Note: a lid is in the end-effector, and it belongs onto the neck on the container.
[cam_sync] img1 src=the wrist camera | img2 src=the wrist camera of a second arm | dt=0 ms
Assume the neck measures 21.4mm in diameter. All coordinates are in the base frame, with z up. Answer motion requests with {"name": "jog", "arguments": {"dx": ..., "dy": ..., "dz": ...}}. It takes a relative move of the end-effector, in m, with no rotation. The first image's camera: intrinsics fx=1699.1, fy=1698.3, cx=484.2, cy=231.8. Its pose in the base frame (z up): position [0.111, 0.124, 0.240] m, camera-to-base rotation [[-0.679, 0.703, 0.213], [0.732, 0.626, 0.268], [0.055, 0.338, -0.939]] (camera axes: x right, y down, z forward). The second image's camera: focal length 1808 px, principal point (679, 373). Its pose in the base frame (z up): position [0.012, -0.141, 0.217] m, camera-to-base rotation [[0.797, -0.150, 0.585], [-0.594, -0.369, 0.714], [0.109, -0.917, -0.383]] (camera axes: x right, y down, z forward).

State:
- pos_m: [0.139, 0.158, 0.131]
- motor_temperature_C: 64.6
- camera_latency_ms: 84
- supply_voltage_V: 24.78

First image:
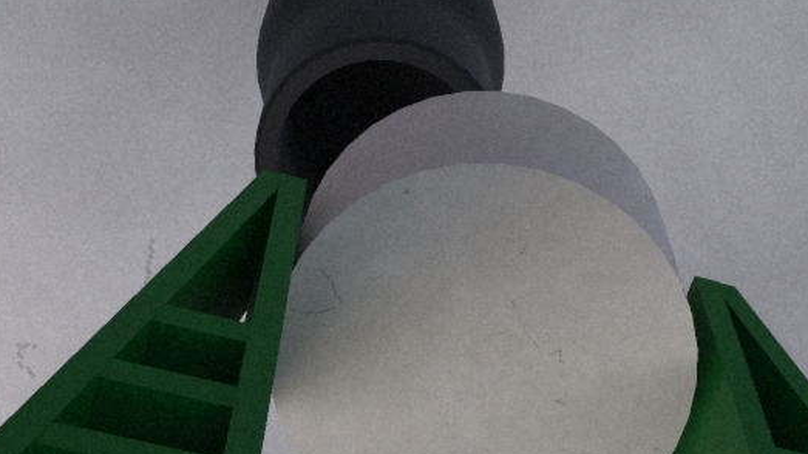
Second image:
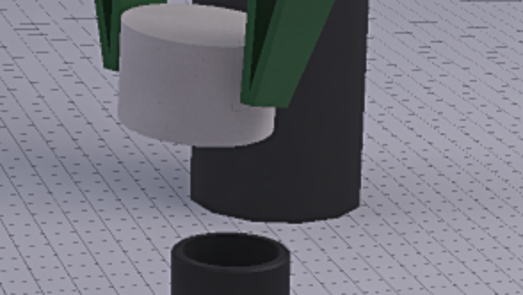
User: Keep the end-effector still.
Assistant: {"name": "jog", "arguments": {"dx": 0.000, "dy": 0.000, "dz": 0.000}}

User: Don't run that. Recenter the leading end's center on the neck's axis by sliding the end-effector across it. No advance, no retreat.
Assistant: {"name": "jog", "arguments": {"dx": 0.004, "dy": -0.007, "dz": 0.000}}

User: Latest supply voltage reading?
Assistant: 24.78 V
